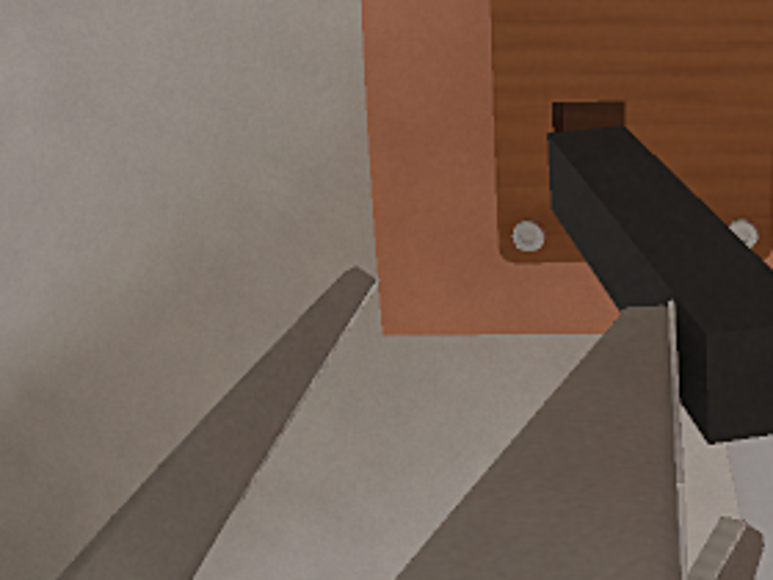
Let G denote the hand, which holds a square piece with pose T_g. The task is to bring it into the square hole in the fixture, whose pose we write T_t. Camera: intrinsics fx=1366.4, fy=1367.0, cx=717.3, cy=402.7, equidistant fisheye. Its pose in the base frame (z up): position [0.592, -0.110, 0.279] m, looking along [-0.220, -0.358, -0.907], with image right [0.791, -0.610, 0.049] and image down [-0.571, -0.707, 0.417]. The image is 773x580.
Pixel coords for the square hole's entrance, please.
[589, 137]
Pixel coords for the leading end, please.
[587, 167]
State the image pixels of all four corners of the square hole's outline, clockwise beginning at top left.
[552, 101], [625, 101], [625, 171], [553, 172]
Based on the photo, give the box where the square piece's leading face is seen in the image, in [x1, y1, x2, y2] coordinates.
[546, 125, 626, 208]
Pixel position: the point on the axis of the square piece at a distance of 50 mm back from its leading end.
[678, 276]
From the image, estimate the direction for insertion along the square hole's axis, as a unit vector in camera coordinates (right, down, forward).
[-0.05, -0.42, 0.91]
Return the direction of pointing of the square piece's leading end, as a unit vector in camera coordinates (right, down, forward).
[-0.30, -0.41, 0.86]
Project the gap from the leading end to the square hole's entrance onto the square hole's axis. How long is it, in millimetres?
Can't tell exactly from nearly end-on: probably 12 to 36 mm. A side view would settle it.
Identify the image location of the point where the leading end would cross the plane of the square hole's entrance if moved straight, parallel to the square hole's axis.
[592, 134]
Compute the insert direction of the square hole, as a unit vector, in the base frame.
[0.00, 0.00, -1.00]
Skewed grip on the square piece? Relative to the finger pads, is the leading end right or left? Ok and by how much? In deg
Left, 15 degrees
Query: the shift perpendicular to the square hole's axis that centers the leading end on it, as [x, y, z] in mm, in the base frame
[-0.7, 0.0, 0.0]
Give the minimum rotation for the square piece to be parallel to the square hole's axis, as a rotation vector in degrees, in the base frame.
[-10, -11, 0]
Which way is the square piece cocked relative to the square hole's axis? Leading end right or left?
Left
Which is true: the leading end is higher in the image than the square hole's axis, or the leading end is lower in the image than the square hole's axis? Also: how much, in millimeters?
Higher, 0.4 mm
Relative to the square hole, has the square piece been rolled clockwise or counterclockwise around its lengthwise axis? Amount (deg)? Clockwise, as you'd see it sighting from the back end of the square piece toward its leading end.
Counterclockwise, 2 degrees
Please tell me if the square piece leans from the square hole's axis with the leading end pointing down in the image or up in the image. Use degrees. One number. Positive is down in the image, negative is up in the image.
-1
